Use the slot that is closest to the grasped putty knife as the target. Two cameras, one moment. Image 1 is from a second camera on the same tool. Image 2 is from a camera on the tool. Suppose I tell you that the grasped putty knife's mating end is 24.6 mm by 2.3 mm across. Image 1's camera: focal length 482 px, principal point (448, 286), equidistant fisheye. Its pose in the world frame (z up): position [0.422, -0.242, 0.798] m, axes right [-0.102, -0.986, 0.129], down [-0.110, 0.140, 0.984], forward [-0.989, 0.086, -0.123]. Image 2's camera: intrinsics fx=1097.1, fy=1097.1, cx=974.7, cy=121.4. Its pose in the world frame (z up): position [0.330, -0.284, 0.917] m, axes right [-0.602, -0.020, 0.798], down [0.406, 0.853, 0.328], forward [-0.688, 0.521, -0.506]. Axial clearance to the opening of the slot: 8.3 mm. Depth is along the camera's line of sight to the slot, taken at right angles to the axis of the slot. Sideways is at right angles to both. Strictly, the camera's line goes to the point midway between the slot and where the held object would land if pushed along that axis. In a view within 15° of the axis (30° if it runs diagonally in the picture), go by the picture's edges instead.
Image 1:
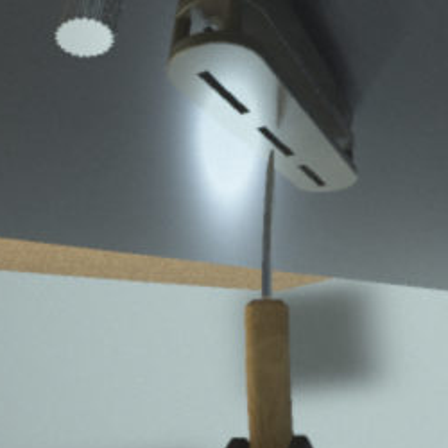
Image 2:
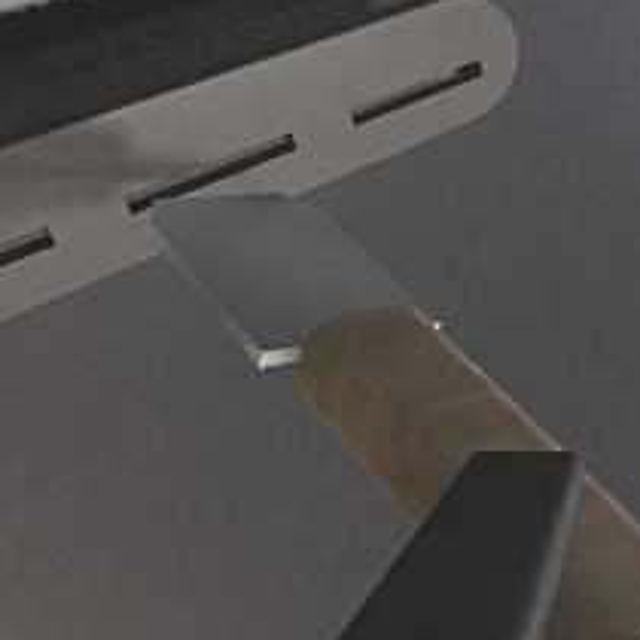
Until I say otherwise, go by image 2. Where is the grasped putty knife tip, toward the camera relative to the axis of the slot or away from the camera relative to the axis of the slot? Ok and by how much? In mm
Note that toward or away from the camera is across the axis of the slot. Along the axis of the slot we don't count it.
Toward, 1.0 mm

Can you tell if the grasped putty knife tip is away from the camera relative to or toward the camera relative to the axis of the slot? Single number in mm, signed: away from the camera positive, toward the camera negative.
-1.0

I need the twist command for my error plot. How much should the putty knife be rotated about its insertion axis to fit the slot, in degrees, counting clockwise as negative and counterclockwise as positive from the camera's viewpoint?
23.8°

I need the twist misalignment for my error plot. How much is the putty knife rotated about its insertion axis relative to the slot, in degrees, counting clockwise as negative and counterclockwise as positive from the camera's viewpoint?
-23.8°

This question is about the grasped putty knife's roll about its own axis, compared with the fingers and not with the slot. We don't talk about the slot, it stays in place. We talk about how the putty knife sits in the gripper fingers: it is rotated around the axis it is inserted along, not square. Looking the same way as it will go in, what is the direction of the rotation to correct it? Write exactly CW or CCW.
CCW

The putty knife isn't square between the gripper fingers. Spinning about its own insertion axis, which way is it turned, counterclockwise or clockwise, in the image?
clockwise

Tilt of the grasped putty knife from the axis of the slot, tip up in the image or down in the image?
Up

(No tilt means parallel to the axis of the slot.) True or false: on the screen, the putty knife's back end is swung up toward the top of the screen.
False
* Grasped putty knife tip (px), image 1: (272, 161)
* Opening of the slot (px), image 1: (276, 142)
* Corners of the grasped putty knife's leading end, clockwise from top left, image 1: (270, 149), (274, 149), (274, 172), (271, 171)
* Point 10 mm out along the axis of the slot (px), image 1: (277, 169)
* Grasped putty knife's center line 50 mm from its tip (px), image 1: (267, 312)
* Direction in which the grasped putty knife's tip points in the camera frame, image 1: [-0.06, -0.98, 0.16]
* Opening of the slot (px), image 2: (215, 171)
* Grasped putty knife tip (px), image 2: (218, 198)
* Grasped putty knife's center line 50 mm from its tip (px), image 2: (367, 355)
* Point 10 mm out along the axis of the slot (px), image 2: (242, 193)
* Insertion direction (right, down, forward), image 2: [-0.80, -0.33, 0.51]
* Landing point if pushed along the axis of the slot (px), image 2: (195, 180)
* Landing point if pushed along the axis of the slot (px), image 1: (272, 139)

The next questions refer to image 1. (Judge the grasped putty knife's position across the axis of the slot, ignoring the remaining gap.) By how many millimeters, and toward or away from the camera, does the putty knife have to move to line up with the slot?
2.7 mm away from the camera.
